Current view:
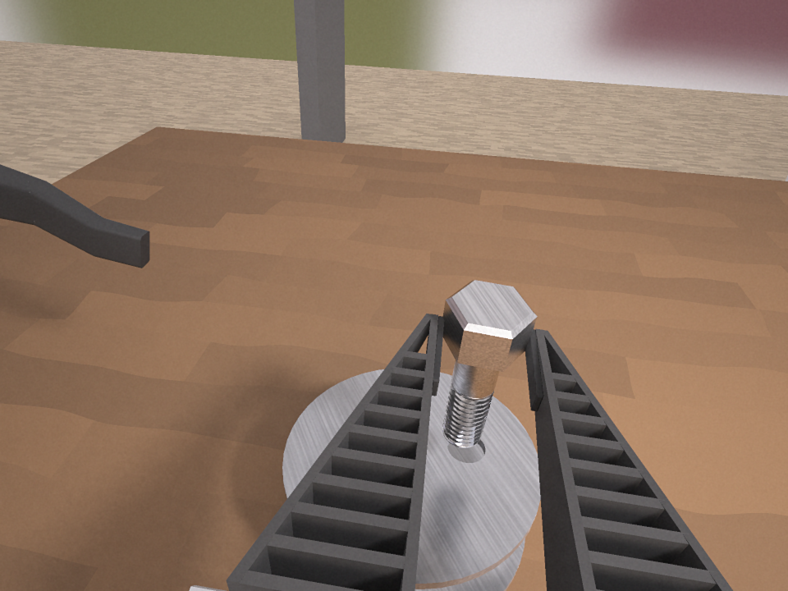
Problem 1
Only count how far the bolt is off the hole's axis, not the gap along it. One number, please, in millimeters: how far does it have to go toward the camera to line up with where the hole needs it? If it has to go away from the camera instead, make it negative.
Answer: -11.6 mm

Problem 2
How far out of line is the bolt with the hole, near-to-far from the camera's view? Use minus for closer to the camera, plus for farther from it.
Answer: -11.6 mm

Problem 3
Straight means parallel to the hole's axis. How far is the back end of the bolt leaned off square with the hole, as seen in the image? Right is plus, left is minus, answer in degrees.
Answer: 2.1°

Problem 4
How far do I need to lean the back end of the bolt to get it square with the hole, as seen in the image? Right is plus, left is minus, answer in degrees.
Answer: -2.1°

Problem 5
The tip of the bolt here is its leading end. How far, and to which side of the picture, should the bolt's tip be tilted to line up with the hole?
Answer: 2.1° to the right

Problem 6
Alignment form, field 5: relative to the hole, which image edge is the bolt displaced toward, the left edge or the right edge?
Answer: Left edge

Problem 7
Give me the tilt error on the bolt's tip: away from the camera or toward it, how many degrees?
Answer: Away from the camera, 5.1°

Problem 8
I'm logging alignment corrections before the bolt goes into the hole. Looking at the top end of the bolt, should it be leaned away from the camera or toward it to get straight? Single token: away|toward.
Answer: away

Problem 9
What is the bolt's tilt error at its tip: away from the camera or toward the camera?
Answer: The tip is off by 5.1° away from the camera.
